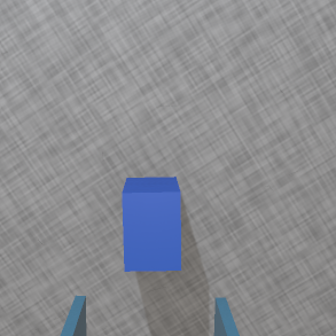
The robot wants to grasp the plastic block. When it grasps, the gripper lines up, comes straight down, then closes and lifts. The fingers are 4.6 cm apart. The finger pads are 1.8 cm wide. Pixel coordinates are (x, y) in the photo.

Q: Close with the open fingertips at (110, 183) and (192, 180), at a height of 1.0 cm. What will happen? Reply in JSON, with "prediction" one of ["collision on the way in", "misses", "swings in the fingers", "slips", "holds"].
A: {"prediction": "holds"}
